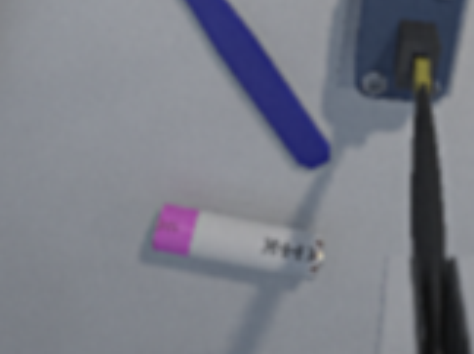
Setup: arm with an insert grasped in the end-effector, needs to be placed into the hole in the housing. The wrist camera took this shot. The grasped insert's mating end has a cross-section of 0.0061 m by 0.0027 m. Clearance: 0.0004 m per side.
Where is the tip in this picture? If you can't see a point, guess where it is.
(420, 68)
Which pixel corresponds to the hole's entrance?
(418, 66)
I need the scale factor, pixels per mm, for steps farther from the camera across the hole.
3.7
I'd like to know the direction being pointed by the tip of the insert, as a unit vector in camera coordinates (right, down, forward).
[0.02, -0.68, 0.73]
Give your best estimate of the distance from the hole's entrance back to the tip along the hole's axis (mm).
3.8
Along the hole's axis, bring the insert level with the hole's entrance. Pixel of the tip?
(419, 61)
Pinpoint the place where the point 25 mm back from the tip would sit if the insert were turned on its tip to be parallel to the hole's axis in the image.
(430, 123)
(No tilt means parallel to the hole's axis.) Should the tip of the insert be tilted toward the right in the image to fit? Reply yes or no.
no
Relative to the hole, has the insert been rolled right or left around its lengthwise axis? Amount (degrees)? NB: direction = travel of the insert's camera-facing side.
Hard to tell from this view: somewhere between 25° left and 6° right. I'd look again from closer, or from another side.
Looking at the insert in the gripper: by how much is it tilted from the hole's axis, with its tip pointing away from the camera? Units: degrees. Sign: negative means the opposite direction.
-17
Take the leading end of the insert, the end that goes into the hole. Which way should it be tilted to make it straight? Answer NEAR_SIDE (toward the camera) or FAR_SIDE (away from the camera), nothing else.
FAR_SIDE
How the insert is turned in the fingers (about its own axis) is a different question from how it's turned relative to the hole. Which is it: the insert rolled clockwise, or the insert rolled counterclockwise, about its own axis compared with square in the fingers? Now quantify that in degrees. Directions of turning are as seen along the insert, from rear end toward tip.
Hard to tell from this view: probably between 27° clockwise and 4° counterclockwise. I'd look again from closer, or from another side.
